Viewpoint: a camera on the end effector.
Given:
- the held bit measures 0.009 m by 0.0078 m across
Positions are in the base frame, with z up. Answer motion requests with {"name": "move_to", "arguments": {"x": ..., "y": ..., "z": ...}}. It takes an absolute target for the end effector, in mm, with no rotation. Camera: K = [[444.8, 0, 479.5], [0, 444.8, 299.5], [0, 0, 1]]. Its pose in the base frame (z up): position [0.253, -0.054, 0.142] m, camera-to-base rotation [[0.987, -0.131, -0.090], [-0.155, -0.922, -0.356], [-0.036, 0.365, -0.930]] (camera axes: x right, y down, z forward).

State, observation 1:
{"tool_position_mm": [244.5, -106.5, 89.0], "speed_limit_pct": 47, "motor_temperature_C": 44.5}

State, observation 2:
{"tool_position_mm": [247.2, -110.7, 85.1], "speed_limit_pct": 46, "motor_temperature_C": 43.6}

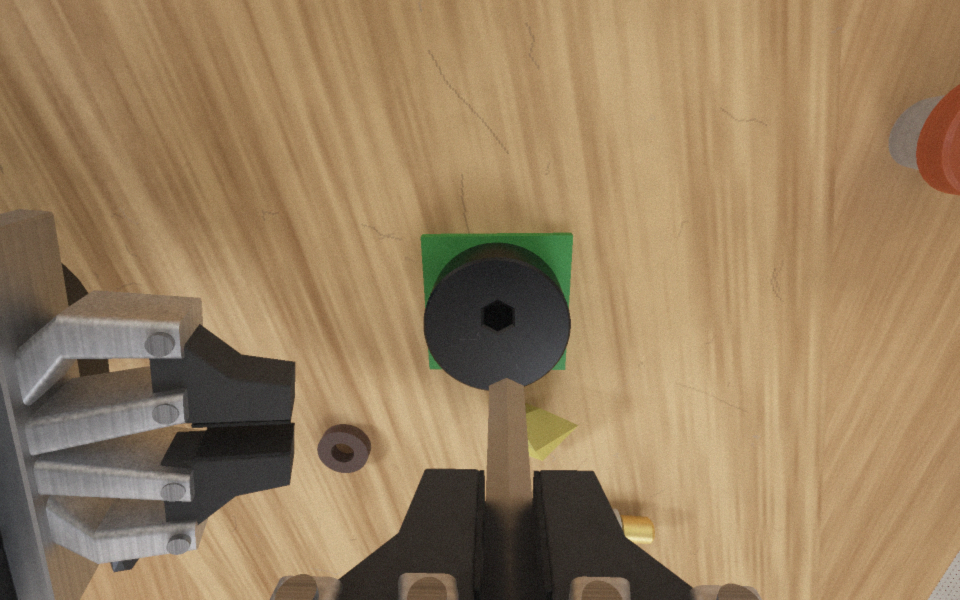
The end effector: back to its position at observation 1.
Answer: {"name": "move_to", "arguments": {"x": 244.5, "y": -106.5, "z": 89.0}}

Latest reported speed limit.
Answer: 46%

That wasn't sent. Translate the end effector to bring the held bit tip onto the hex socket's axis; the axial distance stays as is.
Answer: {"name": "move_to", "arguments": {"x": 245.9, "y": -106.5, "z": 85.1}}
